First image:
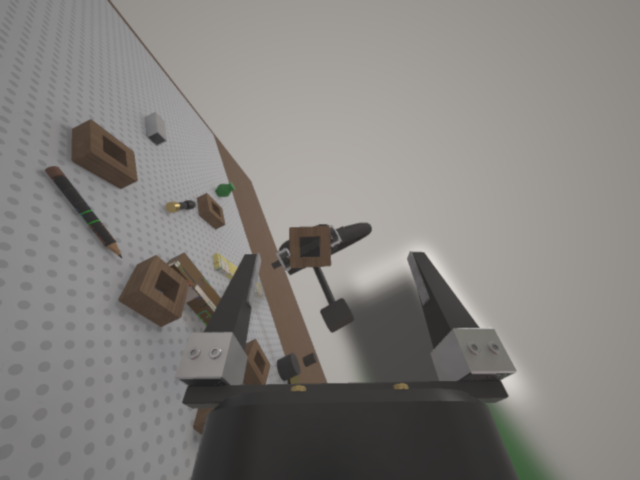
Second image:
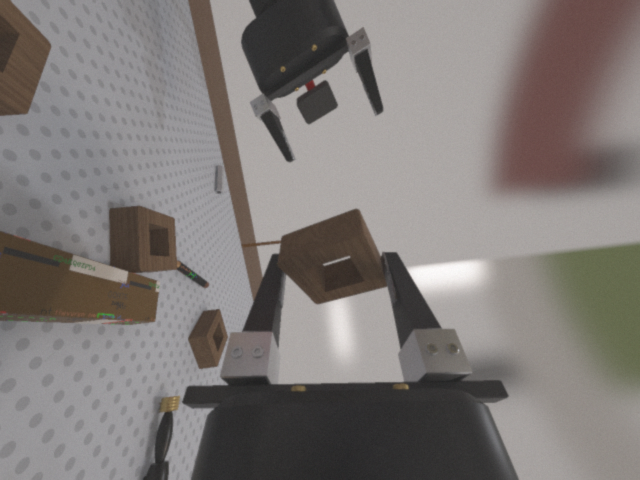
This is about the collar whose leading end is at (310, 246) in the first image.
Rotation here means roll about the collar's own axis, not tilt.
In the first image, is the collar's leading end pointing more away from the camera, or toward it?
Toward

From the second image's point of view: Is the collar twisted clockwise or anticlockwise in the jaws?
Anticlockwise

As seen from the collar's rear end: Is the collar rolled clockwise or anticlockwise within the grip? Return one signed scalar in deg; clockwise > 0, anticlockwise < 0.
-25

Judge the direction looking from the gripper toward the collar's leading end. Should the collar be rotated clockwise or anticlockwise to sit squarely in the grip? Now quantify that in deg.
25° clockwise
